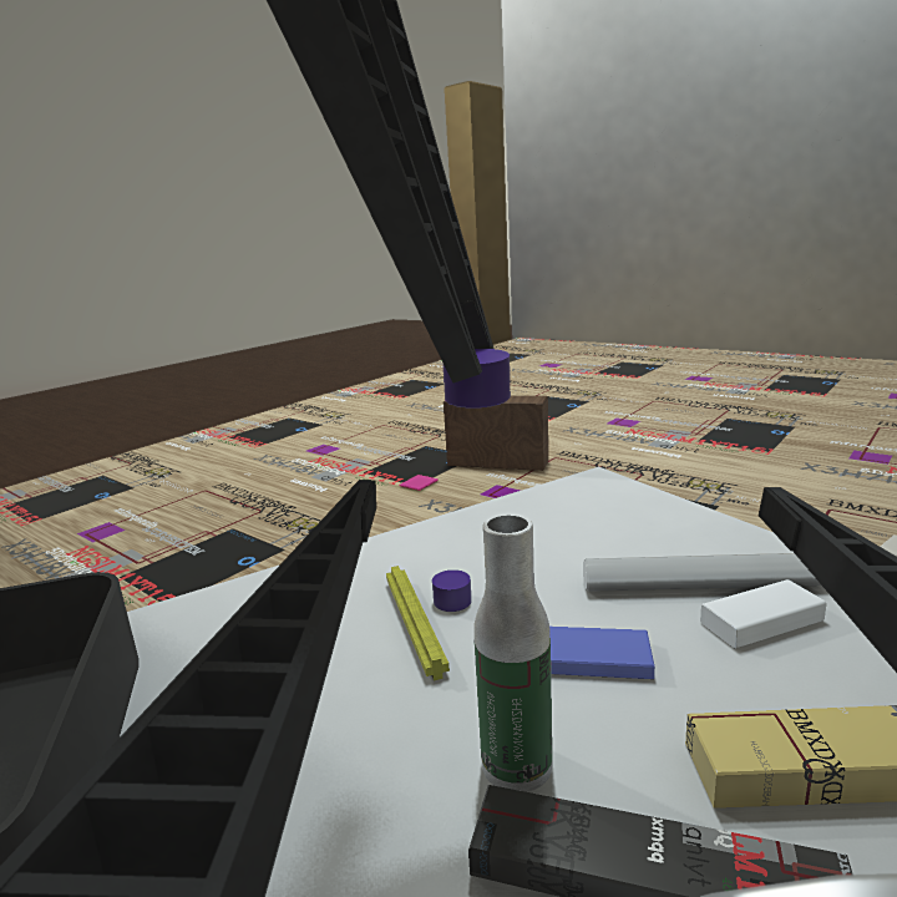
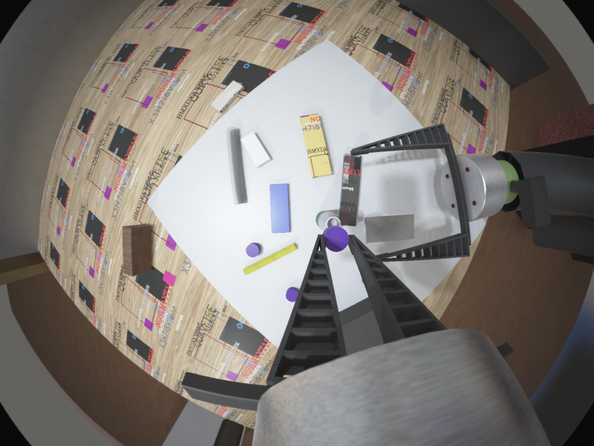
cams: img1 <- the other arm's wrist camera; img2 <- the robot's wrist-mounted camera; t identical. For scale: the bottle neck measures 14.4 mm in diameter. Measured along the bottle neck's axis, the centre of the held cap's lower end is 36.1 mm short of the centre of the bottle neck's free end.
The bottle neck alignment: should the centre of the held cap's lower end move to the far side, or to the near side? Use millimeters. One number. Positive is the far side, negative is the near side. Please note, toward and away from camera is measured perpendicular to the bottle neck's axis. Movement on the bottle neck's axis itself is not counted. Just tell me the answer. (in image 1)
-6

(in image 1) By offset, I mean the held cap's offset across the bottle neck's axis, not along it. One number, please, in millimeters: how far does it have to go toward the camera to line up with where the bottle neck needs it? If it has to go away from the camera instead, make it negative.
+6 mm

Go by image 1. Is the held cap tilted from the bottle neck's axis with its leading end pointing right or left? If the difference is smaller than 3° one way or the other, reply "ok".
ok

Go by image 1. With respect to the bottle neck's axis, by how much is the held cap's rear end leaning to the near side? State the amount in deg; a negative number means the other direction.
+3

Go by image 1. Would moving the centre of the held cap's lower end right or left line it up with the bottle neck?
Right

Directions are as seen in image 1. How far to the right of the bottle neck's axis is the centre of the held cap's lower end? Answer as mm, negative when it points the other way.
-7

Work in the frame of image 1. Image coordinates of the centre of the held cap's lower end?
(477, 398)

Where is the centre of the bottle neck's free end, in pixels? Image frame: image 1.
(507, 524)

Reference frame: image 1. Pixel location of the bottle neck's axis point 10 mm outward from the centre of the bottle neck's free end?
(506, 491)

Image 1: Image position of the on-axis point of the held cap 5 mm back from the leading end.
(476, 380)

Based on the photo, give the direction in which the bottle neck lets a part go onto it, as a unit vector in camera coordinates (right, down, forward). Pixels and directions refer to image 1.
[0.06, 0.95, 0.32]

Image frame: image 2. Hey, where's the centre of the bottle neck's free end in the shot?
(333, 224)

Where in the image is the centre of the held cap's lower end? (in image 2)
(333, 237)

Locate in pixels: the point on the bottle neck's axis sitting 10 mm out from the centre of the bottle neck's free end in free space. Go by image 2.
(335, 224)

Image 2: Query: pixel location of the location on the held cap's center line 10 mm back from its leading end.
(336, 239)

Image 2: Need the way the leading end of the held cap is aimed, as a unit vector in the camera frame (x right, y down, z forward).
[-0.02, -0.05, 1.00]

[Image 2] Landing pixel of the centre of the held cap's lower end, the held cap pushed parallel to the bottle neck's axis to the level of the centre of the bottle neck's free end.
(328, 232)

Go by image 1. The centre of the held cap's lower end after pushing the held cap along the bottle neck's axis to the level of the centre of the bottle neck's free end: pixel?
(483, 515)
